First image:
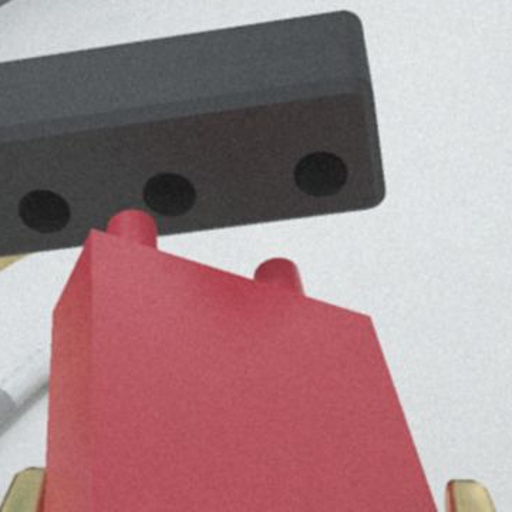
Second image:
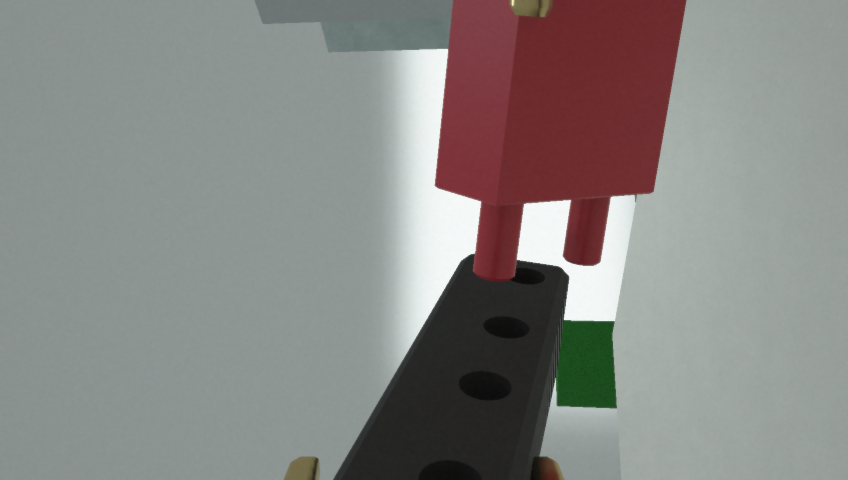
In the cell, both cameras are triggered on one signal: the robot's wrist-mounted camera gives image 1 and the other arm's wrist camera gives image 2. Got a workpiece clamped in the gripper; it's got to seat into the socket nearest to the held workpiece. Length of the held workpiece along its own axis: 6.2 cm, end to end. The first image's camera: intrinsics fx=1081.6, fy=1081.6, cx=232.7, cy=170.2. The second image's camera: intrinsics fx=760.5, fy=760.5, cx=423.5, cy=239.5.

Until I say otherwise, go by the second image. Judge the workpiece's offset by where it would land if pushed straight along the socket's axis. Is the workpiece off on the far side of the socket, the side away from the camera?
No
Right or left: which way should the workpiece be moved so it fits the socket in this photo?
left
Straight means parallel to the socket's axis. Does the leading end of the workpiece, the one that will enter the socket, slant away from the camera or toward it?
toward
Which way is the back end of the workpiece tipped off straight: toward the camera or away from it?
The back end is tipped away from the camera.
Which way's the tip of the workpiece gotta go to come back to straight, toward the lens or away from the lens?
Away
